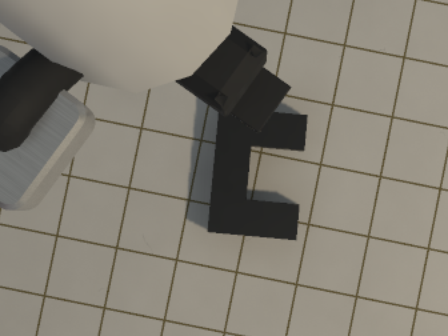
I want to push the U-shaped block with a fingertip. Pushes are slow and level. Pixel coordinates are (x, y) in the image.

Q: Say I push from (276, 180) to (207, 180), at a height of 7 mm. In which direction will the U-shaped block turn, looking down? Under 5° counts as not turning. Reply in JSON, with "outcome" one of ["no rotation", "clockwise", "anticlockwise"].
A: {"outcome": "clockwise"}
